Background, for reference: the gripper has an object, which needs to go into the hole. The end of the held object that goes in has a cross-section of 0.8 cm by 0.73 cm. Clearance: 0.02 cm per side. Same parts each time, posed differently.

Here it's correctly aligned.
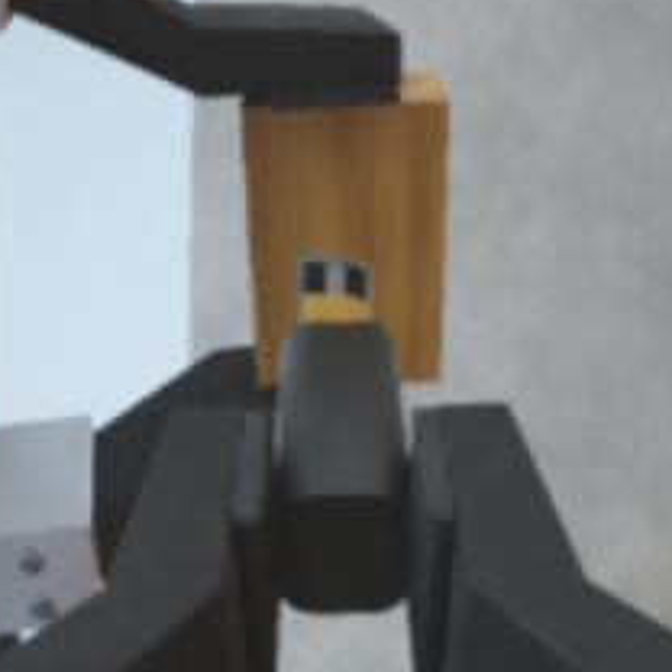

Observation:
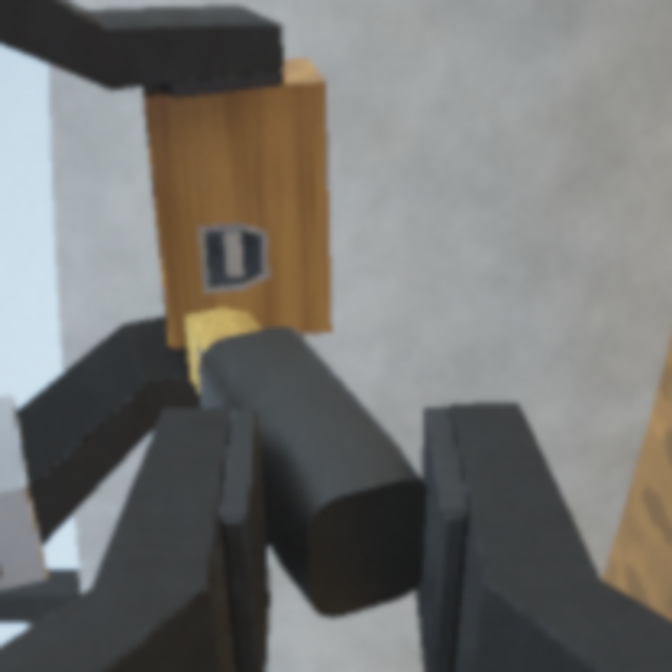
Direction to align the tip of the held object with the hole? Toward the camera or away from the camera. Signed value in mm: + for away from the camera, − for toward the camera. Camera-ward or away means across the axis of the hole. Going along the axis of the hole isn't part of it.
1.5
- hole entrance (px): (234, 257)

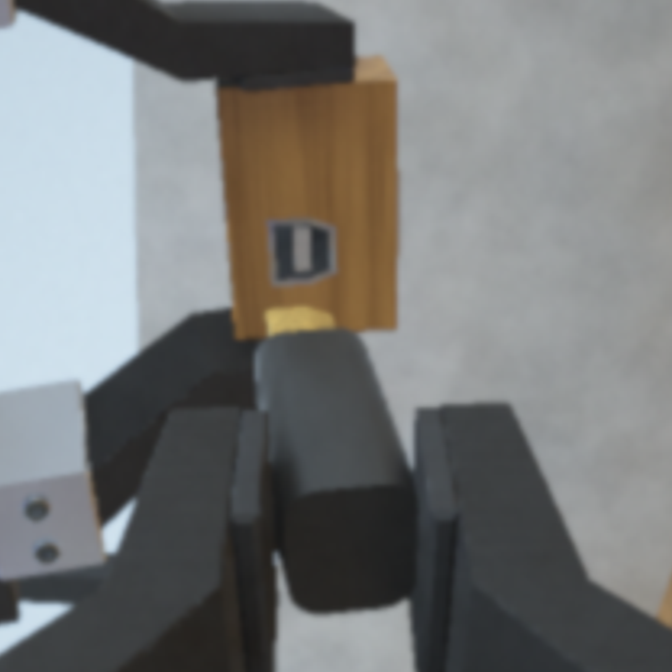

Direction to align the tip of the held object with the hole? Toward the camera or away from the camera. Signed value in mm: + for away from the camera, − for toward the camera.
0.2
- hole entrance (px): (302, 251)

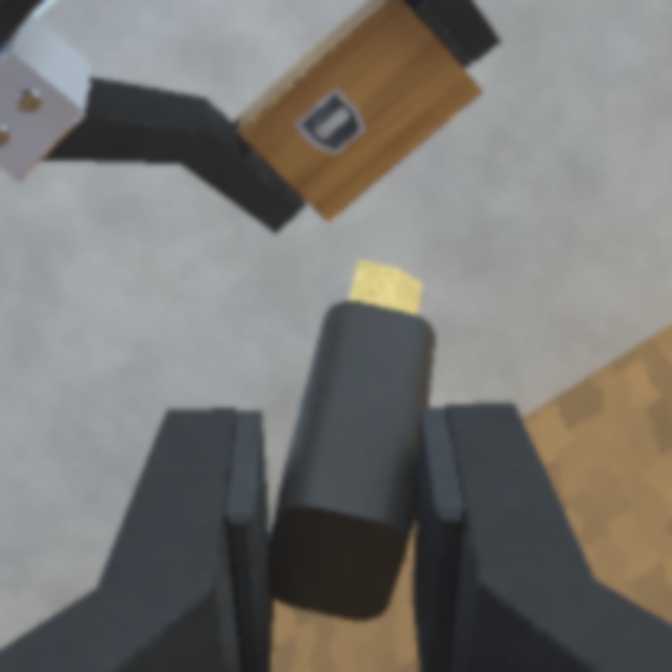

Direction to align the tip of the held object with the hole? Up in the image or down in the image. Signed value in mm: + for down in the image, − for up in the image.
-3.0
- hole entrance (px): (333, 124)

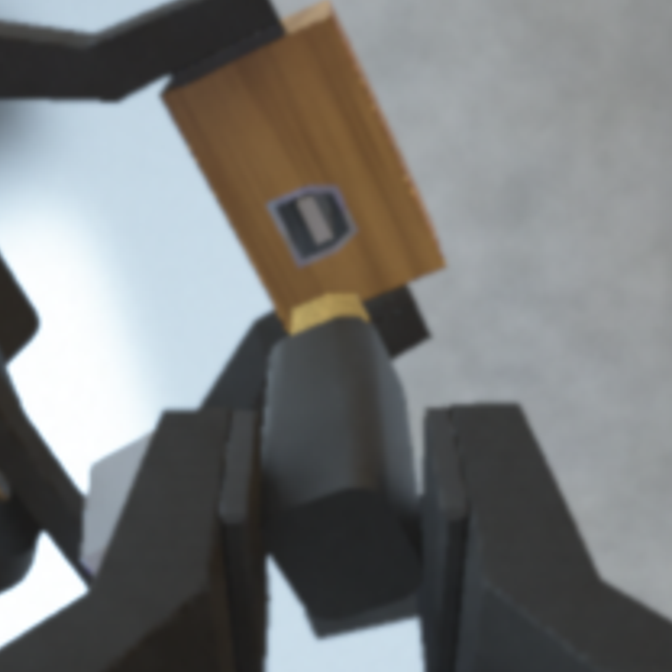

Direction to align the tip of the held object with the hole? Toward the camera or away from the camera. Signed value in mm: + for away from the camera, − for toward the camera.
-5.2
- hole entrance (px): (314, 222)

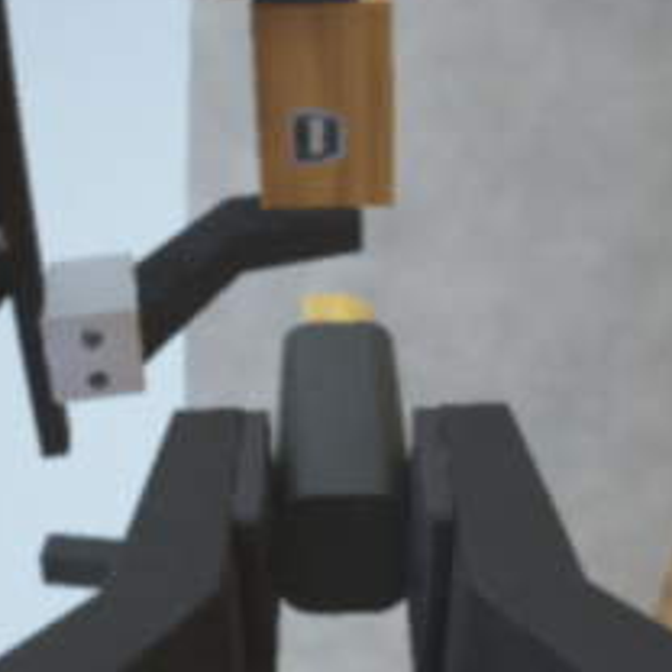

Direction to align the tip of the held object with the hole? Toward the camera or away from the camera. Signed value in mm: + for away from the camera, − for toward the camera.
-4.0
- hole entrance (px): (316, 137)

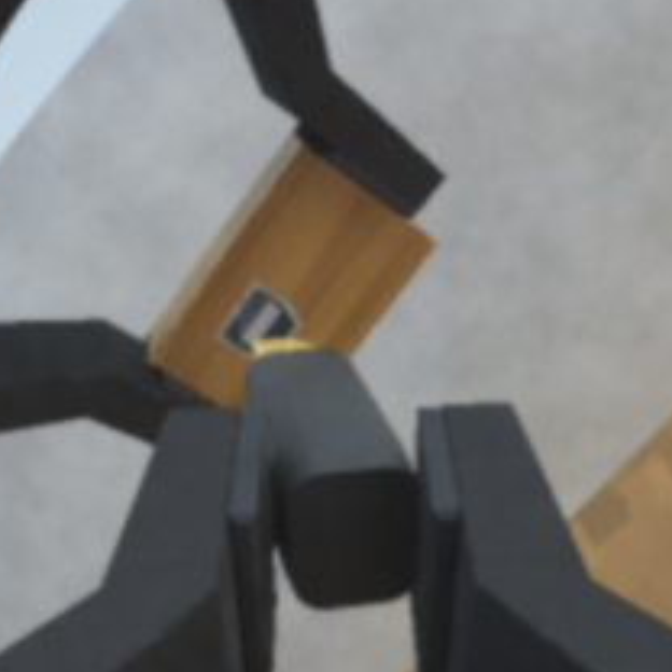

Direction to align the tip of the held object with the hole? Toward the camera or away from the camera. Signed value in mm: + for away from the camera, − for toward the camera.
1.4
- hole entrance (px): (261, 326)

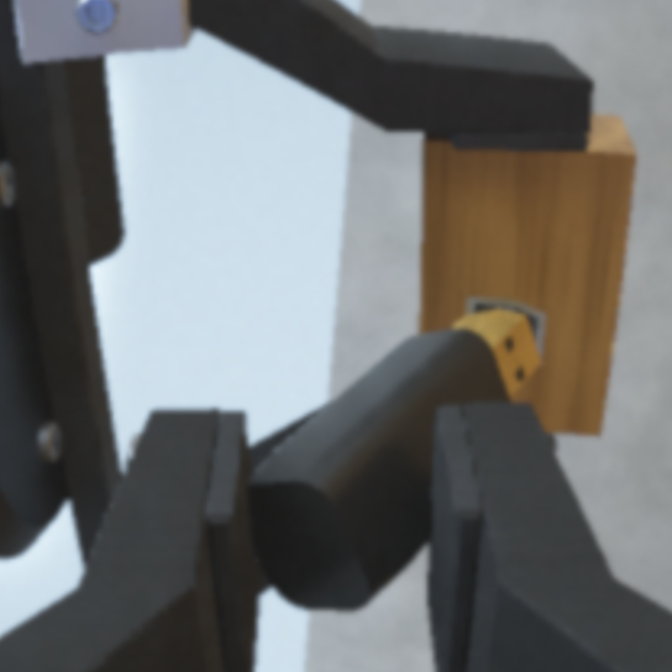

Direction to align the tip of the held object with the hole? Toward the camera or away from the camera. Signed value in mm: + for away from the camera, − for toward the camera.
3.4
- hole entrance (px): (504, 337)
